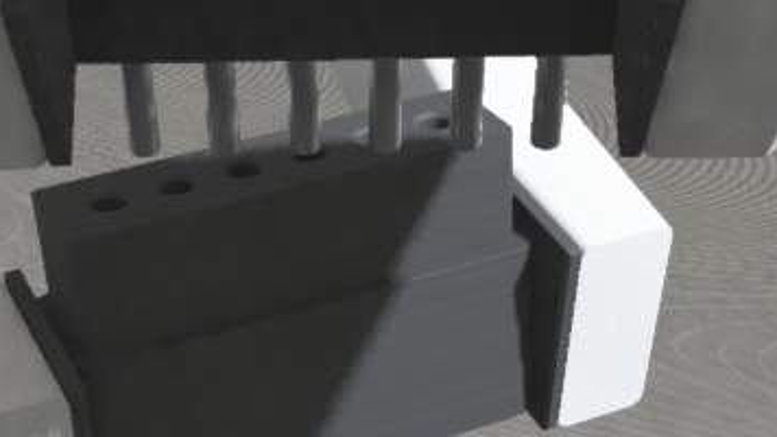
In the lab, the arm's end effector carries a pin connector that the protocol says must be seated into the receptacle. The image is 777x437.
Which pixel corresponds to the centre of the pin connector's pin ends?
(345, 144)

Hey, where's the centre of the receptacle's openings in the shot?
(276, 159)

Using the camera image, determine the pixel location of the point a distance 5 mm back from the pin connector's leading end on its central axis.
(343, 76)

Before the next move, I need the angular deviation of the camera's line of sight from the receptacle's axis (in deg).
64.8°

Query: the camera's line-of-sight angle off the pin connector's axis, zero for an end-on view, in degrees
53.8°

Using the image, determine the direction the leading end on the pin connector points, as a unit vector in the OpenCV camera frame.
[0.01, 0.65, 0.76]

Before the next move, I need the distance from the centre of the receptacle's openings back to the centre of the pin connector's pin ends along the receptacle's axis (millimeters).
7 mm

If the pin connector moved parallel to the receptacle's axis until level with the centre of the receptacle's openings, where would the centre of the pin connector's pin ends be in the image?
(349, 237)

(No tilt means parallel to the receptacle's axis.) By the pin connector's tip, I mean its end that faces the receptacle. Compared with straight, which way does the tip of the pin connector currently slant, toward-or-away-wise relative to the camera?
Away from the camera

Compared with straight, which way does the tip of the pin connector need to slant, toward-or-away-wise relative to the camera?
Toward the camera

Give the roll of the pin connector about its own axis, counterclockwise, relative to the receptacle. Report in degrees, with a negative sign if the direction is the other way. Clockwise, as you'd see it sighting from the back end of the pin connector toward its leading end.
-24.7

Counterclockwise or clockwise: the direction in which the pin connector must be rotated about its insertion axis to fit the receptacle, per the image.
counterclockwise

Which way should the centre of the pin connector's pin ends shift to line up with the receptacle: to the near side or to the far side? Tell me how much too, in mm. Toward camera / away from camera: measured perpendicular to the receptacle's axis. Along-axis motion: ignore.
Far side, 12 mm

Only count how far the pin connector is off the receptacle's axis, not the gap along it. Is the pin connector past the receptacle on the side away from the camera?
No

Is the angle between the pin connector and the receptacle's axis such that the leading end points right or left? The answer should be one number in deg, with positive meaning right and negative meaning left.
-1.5

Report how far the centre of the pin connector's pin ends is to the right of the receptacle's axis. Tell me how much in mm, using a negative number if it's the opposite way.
+5
